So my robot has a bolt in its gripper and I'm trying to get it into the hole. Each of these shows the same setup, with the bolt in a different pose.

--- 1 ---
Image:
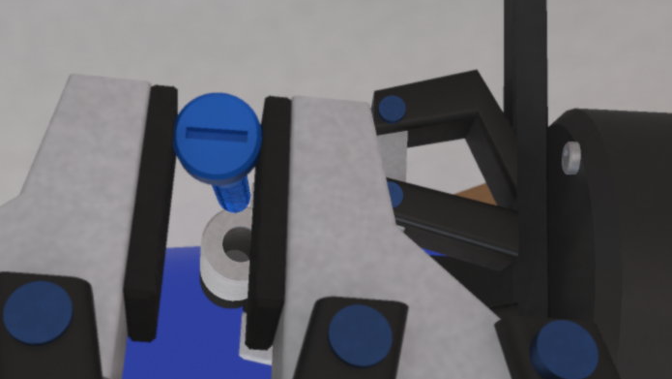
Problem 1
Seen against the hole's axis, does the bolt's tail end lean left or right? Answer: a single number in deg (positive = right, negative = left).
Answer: -5
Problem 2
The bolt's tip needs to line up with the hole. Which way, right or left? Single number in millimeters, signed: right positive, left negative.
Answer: 2
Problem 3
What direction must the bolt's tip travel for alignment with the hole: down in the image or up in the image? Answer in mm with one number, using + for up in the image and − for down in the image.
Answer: -2
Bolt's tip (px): [234, 197]
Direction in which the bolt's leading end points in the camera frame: [-0.02, 0.17, 0.99]
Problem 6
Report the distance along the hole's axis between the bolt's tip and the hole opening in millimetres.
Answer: Hard to tell from nearly end-on: probably 17 to 31 mm. A look from the side would help.

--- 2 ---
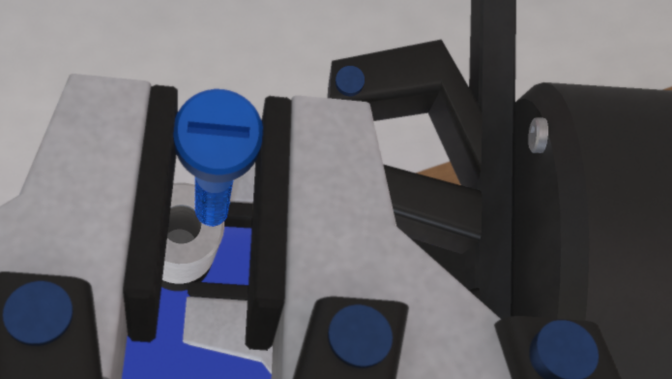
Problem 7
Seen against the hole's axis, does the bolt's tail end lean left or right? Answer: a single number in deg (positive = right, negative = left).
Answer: -2
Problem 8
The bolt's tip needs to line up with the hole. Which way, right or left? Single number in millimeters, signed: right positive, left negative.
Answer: -3
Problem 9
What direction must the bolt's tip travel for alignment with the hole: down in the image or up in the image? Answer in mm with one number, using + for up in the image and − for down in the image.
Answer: 0
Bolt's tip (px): [211, 210]
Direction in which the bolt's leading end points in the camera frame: [-0.11, 0.23, 0.97]
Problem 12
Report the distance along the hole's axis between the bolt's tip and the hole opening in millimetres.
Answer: Hard to tell from nearly end-on: probably 9 to 21 mm. A look from the side would help.

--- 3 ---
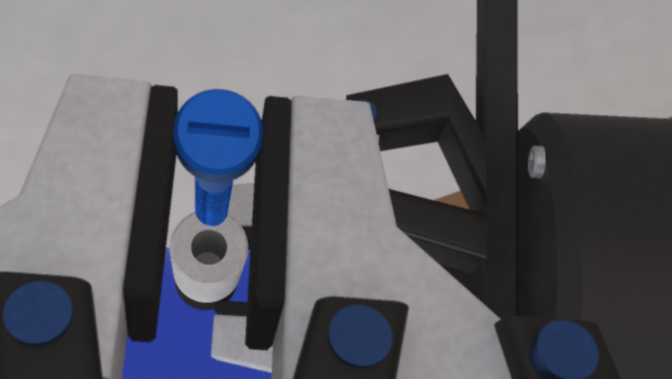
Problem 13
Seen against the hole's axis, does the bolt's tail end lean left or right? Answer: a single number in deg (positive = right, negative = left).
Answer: 0
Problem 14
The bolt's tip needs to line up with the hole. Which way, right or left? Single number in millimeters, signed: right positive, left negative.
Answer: 0
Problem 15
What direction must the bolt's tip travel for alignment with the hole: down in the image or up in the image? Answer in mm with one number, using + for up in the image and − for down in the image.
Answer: 0
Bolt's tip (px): [211, 210]
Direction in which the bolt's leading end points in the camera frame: [-0.11, 0.23, 0.97]
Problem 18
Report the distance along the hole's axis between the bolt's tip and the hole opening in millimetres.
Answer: Hard to tell from nearly end-on: probably 20 to 33 mm. A look from the side would help.

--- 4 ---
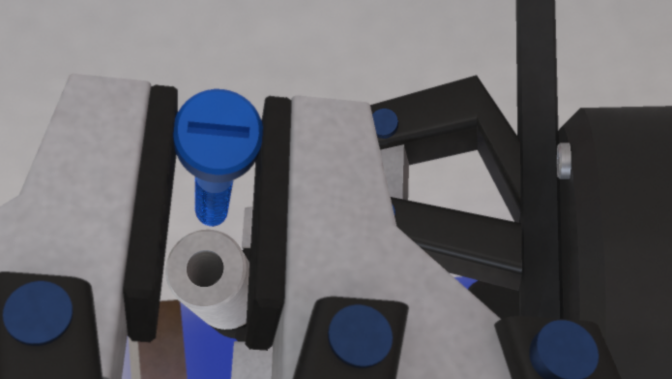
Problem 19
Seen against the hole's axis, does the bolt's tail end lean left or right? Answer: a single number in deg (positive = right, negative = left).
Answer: 11
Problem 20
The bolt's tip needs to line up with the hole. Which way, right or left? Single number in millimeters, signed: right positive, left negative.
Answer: -4
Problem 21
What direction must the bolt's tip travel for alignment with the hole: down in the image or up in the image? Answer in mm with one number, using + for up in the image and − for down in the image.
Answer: -3
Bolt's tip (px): [211, 210]
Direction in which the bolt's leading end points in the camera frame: [-0.11, 0.23, 0.97]
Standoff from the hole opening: 18 mm
